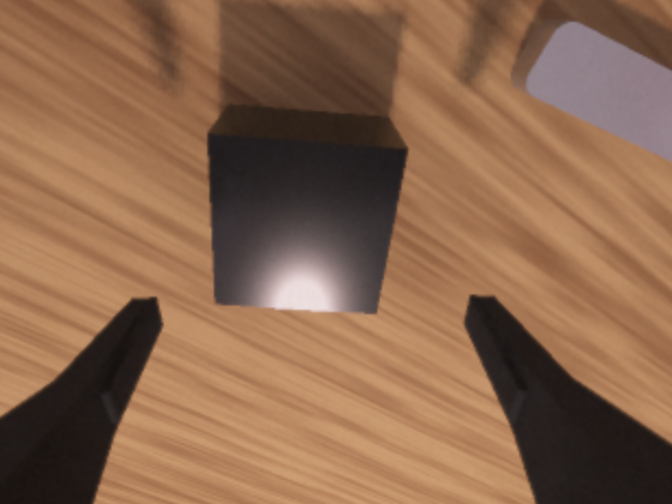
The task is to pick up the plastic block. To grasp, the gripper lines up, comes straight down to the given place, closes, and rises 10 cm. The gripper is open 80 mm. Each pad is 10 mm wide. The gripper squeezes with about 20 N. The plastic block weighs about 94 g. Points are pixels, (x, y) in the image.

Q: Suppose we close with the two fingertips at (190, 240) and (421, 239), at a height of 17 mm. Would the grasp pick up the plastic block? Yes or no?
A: Yes
